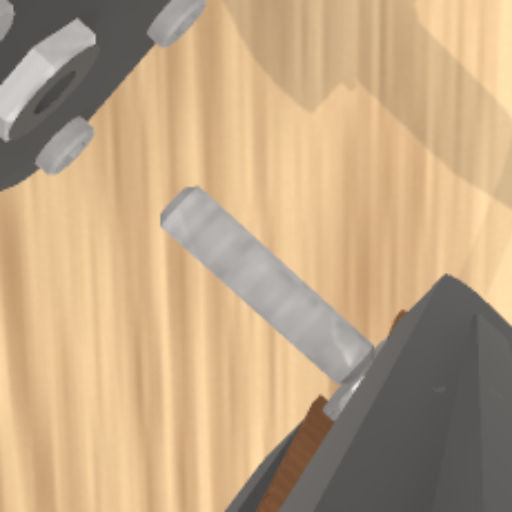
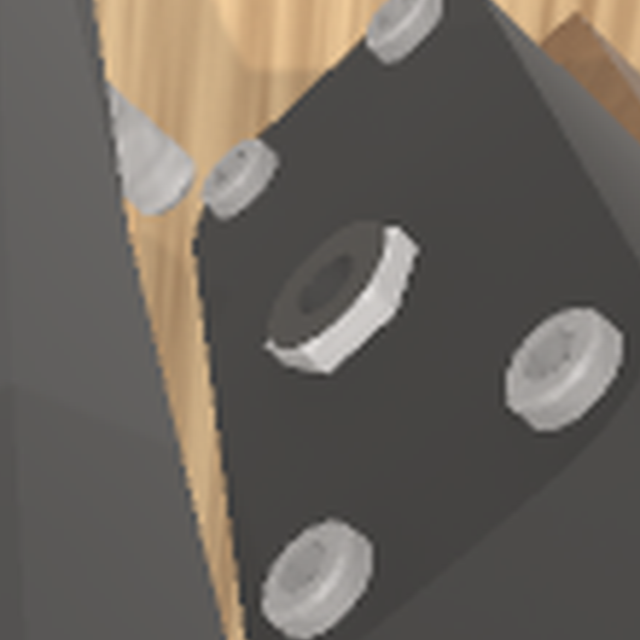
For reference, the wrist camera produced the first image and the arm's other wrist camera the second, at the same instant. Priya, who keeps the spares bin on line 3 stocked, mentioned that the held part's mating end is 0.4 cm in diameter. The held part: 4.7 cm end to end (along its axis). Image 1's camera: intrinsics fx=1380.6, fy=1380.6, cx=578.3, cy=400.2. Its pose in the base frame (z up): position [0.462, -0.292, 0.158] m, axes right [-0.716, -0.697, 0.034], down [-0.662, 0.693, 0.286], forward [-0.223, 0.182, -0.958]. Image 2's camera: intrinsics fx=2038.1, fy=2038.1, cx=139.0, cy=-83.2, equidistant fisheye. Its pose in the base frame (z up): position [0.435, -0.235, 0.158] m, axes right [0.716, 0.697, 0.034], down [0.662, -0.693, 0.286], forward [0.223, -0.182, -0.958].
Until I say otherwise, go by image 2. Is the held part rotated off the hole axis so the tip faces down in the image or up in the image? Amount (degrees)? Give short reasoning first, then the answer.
Tip at [176, 193]
10 mm back along its center line: [42, 73]
If it were straight, that would be at [40, 74]
The difference has a component of 1.6 px up in the image
At about 19.08 px/mm, that's 1.6 / 19.08 = 0.1 mm
Its back end leans asin(0.1 / 10) = 1° that way, so its tip points down in the image
Answer: down, 1°
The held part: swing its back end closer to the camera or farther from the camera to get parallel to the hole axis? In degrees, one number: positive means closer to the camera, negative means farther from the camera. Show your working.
If it were straight, the held part would be seen about 71° from end-on
It's seen about 71° from end-on
Its back end leans 71 - 71 = 0°
Answer: 0
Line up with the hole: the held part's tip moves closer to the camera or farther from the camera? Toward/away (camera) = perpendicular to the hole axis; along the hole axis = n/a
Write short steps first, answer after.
Image 2: tip at [176, 193], hole at [326, 284]
Image 1: tip at [173, 200], hole at [54, 92]
Let g be the gap along the axis, d the offset away from image 2's camera, and s the offset downward in image 2
s ≈ 1.7 mm
In image 2 it looks 9.2 mm out along the axis: 0.92 g + 0.4 d = 9.2
In image 1 it looks 0.1 mm across the axis (down is positive): -0.52 d - 0.85 s = 0.1
Solving: g = 11.3 mm, d = -3.0 mm
Answer: farther
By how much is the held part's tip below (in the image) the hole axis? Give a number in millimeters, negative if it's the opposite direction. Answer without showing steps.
+1.7
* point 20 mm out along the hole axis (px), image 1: [266, 281]
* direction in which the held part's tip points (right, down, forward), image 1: [-0.71, -0.67, -0.22]
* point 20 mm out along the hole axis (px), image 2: [71, 58]
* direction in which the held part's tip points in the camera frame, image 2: [0.71, 0.67, 0.22]
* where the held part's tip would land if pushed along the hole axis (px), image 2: [322, 321]
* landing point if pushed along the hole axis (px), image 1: [45, 87]
